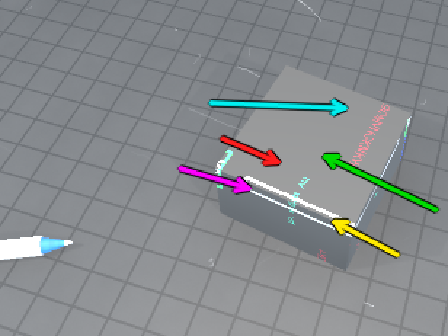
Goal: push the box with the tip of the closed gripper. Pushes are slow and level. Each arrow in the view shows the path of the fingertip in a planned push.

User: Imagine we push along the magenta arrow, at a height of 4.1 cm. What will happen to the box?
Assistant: It slides, and turns counterclockwise by about 20° (seen from above).
